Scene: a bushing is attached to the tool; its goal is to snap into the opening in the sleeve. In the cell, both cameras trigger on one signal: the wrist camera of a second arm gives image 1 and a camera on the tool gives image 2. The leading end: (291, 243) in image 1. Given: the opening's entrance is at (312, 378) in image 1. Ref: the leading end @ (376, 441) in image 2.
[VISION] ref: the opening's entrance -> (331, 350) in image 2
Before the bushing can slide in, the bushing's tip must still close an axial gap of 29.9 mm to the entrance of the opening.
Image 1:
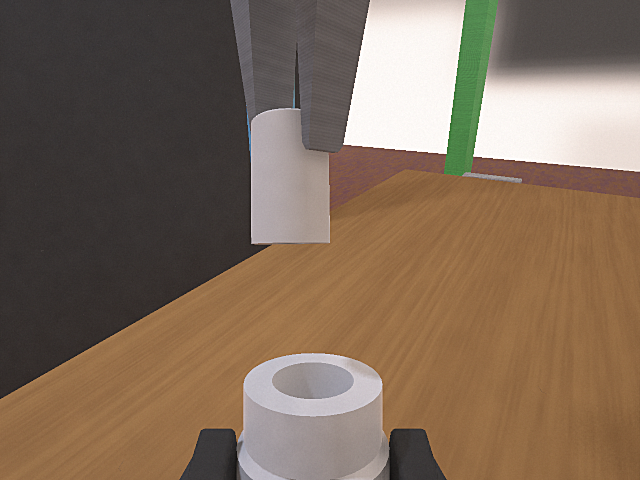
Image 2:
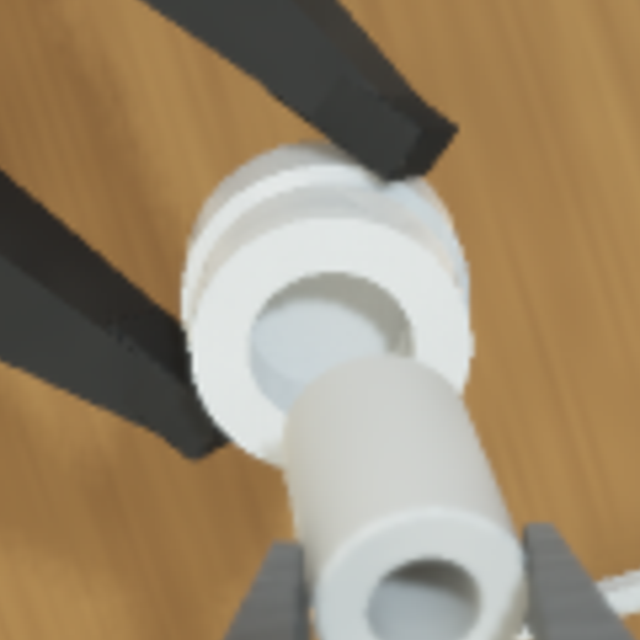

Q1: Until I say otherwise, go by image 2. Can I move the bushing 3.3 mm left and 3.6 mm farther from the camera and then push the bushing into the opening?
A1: No. Swing the bushing's rear end 4.0 degrees left and 2.4 degrees closer to the camera, pivoting on its leading end. Then make that move, and push it straight in.
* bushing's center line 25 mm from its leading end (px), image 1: (289, 132)
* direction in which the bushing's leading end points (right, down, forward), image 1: [0.01, 1.00, -0.06]
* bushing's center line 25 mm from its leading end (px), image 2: (420, 592)
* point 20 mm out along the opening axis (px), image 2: (339, 432)
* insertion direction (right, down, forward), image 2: [-0.07, -0.51, 0.86]
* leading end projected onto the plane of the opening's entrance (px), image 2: (358, 316)
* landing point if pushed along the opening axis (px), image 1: (291, 378)

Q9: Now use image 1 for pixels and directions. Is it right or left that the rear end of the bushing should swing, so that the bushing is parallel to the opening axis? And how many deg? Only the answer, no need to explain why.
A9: right, 0.6 degrees

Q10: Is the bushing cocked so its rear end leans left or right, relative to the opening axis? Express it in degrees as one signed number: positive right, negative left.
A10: -0.6
